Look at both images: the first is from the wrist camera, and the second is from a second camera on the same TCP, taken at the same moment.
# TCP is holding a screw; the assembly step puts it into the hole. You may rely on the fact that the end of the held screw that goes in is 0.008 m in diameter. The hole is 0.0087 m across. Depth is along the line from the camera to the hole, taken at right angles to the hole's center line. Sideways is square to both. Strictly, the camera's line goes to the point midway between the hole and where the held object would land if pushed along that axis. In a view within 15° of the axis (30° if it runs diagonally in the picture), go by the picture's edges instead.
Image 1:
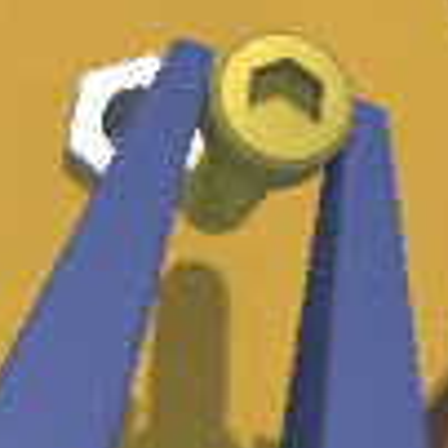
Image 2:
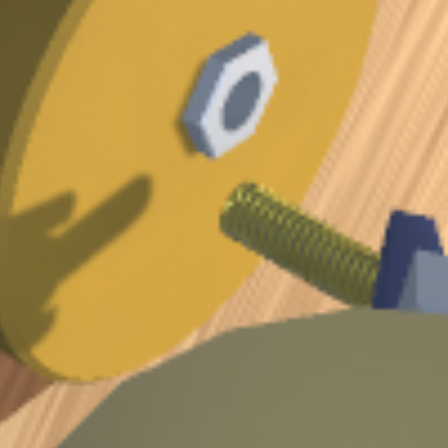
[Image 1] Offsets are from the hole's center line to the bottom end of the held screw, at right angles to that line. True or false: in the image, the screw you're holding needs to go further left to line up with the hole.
True
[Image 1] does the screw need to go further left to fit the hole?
yes
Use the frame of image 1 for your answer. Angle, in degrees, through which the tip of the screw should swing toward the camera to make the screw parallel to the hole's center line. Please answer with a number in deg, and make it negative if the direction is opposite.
0
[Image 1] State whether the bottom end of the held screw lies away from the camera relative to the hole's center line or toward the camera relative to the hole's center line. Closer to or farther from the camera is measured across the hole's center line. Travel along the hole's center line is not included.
toward
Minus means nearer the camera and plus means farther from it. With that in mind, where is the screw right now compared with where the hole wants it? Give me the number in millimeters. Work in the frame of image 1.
-6.5 mm
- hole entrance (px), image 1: (141, 122)
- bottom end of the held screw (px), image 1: (214, 197)
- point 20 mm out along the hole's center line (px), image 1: (170, 51)
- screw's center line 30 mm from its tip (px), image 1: (285, 96)
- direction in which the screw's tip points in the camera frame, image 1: [-0.28, 0.37, 0.88]
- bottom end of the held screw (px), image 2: (237, 207)
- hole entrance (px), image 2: (241, 101)
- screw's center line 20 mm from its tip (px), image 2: (367, 281)
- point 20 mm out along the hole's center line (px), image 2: (370, 169)
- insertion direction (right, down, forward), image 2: [-0.84, -0.46, 0.29]
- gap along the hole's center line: 7.3 mm
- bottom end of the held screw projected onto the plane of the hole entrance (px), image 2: (190, 181)
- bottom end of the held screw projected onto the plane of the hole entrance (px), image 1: (201, 217)
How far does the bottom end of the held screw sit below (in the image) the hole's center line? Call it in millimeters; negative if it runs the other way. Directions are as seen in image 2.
12.1
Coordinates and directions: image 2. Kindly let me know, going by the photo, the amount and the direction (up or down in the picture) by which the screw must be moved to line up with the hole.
Up, 12.1 mm
